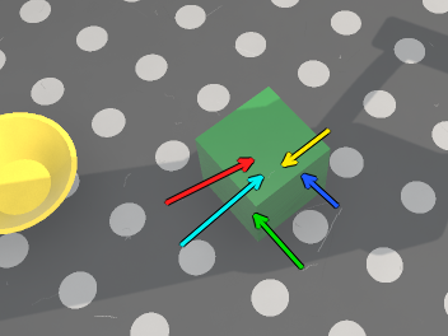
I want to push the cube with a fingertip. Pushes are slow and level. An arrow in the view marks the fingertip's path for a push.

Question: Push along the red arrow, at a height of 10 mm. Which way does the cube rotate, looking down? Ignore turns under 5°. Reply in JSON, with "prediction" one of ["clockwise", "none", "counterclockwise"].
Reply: {"prediction": "clockwise"}

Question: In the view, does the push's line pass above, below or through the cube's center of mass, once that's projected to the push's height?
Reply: Above it

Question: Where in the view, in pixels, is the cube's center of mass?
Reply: (263, 165)

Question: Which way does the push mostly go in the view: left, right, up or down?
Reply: right

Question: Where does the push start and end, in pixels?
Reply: From (167, 202) to (251, 160)
